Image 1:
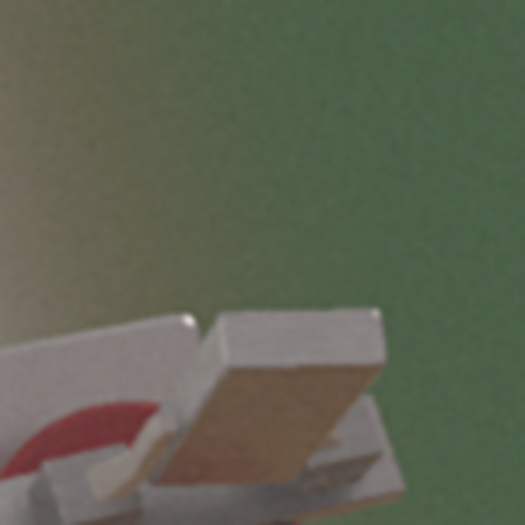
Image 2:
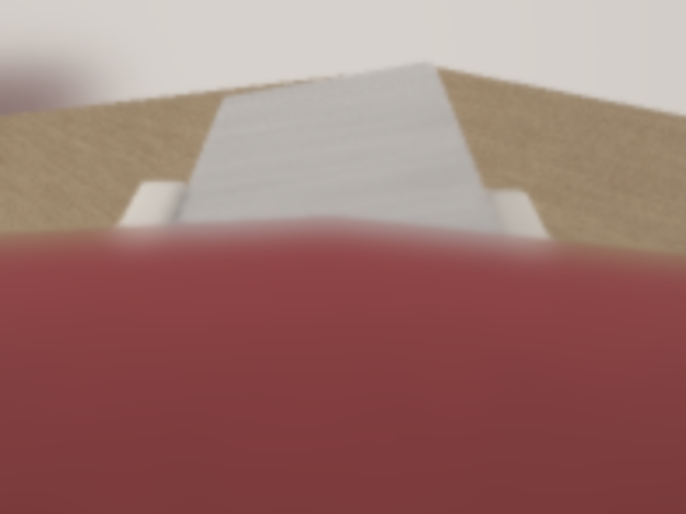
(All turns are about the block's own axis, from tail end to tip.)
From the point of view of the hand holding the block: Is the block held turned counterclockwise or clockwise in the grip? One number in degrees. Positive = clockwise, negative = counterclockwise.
-12
